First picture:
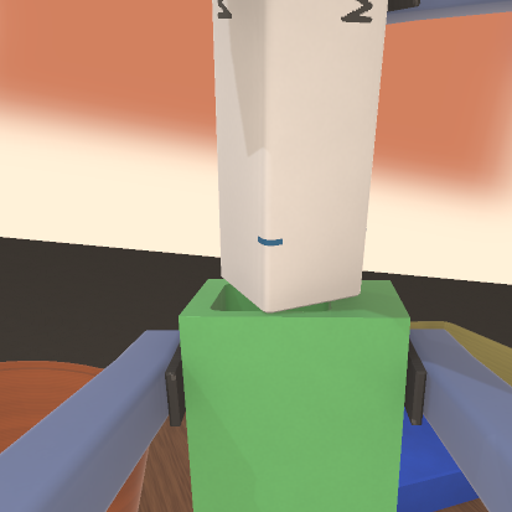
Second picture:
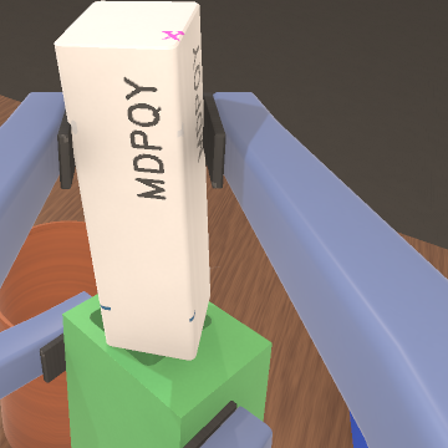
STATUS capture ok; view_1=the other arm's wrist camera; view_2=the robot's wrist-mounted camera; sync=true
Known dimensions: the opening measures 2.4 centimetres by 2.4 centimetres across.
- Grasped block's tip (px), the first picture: (289,285)
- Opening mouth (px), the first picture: (273,296)
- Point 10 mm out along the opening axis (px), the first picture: (273,248)
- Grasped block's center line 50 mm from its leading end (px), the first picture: (297,8)
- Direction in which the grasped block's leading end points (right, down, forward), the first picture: [-0.03, 0.86, 0.50]
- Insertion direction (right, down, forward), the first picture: [0.00, 0.93, 0.36]
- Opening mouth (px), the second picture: (150,318)
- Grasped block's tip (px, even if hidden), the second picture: (160,317)
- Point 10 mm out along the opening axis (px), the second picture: (150,287)
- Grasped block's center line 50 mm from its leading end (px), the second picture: (143,156)
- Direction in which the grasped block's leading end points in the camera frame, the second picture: [0.09, 0.86, 0.51]
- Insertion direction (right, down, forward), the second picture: [0.00, 0.92, 0.39]
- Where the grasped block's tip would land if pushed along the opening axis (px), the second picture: (160,324)
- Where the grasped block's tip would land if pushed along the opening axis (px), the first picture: (289,295)
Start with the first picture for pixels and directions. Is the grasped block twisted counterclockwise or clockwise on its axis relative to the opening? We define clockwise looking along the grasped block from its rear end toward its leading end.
Counterclockwise
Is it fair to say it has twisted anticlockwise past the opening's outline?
Yes
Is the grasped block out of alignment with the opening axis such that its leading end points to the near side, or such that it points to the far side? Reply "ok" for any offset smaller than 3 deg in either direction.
Far side
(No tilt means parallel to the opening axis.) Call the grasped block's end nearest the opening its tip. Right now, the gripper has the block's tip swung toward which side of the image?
Left
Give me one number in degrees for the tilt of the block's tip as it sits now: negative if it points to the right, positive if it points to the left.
+2°
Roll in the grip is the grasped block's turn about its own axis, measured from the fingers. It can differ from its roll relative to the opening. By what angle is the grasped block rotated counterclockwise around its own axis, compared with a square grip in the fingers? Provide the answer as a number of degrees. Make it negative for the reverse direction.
-16
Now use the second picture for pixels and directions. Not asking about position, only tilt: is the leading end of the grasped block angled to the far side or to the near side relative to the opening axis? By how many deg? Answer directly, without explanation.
Far side, 8 deg
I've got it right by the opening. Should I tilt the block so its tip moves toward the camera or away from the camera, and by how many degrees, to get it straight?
Tip toward the camera, 8°
